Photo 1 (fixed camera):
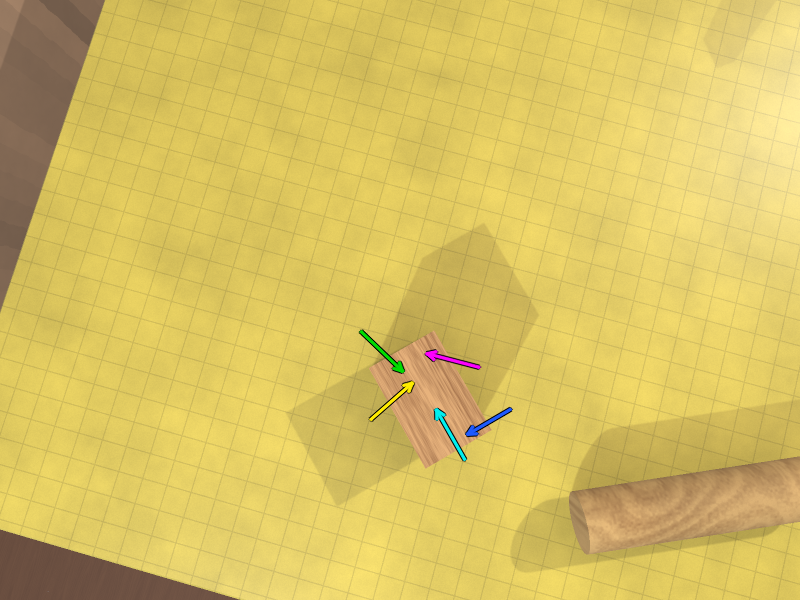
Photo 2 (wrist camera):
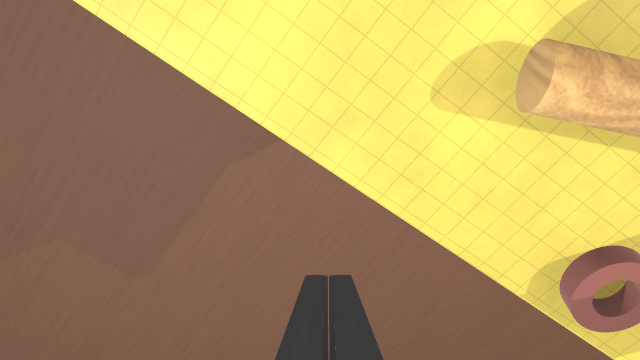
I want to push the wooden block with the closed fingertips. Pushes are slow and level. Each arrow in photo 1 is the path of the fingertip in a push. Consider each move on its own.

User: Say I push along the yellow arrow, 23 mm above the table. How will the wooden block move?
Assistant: It slides, and turns clockwise by about 15° (seen from above).

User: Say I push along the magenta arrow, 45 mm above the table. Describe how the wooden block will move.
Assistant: It slides, and turns counterclockwise by about 25° (seen from above).
